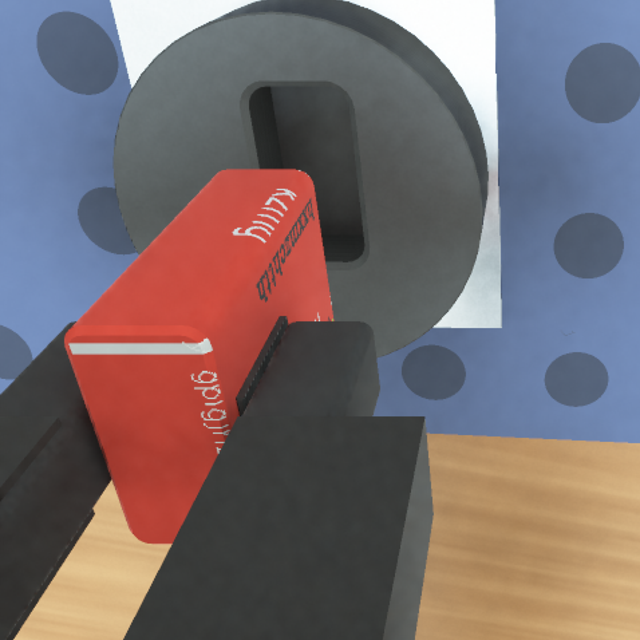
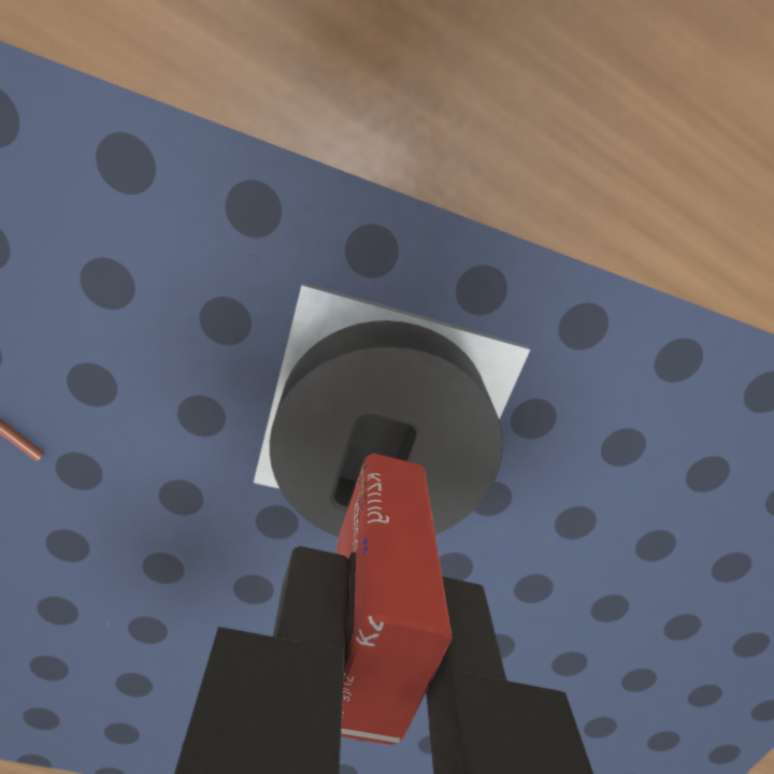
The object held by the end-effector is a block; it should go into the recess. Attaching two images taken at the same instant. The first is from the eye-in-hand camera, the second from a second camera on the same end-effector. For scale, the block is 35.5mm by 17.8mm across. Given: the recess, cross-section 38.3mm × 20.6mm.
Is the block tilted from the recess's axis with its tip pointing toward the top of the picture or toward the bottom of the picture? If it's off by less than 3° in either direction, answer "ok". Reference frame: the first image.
ok
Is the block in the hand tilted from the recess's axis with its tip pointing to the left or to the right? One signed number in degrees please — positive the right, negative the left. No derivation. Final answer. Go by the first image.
0
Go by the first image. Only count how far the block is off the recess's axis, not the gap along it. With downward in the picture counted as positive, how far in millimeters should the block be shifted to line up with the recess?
-6.0 mm
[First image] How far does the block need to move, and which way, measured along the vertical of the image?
6.0 mm toward the top
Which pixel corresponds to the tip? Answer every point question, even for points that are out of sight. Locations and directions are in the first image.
[278, 260]
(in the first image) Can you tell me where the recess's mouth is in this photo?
[307, 181]
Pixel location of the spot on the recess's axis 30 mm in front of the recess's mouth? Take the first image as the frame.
[269, 233]
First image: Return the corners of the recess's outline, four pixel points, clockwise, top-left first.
[243, 87], [345, 88], [365, 264], [274, 264]
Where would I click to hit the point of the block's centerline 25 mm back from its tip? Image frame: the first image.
[240, 324]
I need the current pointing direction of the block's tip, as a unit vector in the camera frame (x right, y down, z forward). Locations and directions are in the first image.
[0.00, -0.55, 0.84]
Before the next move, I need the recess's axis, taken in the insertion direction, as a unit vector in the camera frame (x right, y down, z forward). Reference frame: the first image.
[0.01, -0.53, 0.85]
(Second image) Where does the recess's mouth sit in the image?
[374, 468]
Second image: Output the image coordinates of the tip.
[379, 507]
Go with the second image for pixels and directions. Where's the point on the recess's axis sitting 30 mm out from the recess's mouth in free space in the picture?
[375, 527]
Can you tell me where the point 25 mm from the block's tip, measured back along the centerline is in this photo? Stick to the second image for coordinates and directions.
[381, 568]
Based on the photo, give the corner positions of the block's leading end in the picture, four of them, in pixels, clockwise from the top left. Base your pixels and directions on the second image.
[369, 453], [423, 466], [389, 556], [338, 545]
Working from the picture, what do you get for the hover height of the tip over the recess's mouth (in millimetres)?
28.3 mm
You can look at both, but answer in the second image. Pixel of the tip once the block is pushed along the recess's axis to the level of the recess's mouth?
[378, 454]
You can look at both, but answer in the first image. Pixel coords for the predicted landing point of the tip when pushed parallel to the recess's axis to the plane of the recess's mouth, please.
[313, 208]
